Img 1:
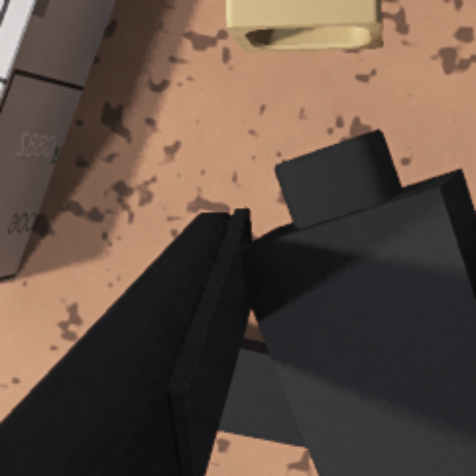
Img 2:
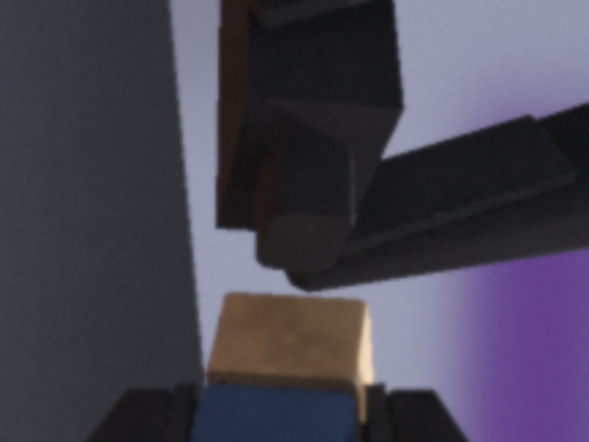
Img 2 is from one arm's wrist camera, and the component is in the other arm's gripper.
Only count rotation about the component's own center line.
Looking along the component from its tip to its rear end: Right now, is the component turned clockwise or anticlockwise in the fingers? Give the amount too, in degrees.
14.7 deg clockwise
